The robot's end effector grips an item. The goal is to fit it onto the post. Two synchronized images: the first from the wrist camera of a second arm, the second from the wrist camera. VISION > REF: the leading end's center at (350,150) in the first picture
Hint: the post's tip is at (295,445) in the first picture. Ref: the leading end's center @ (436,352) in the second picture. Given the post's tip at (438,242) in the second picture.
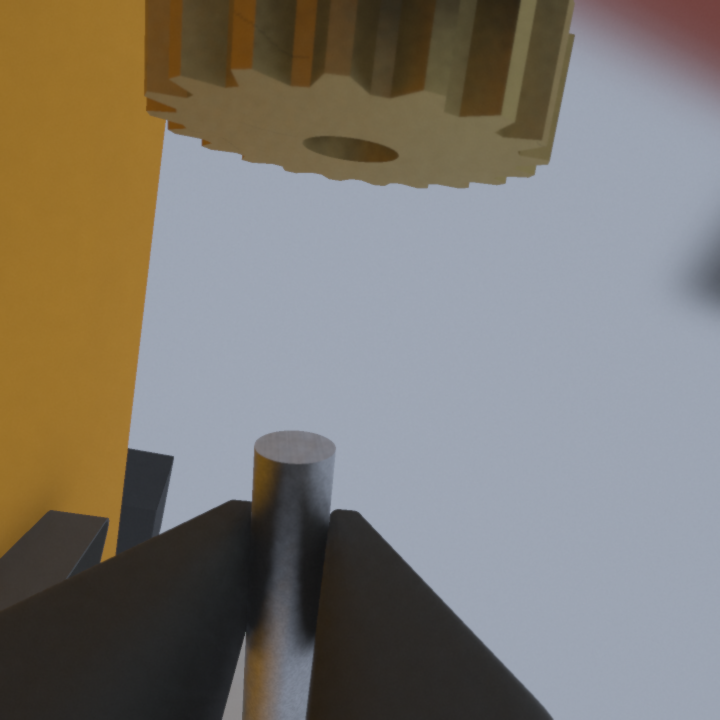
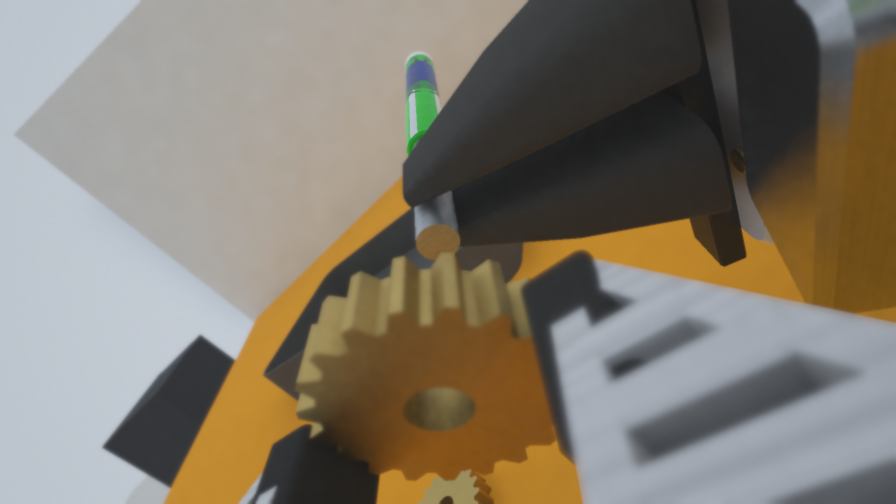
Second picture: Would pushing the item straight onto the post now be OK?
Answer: Not yet. Shift the item 1.7 mm right and 2.5 mm farther from the camera. Then slide it straight on.

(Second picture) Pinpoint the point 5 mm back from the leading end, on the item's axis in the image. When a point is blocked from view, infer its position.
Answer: (438,383)

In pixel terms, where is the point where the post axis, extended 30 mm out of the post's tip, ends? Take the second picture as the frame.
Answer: (451,372)

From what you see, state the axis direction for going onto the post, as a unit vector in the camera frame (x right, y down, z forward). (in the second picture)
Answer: [-0.06, -0.60, 0.80]

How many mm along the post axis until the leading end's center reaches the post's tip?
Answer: 28.5 mm

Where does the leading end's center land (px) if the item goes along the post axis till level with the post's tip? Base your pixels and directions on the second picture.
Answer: (427,232)

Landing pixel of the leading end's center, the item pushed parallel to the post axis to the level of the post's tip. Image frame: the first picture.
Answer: (325,446)
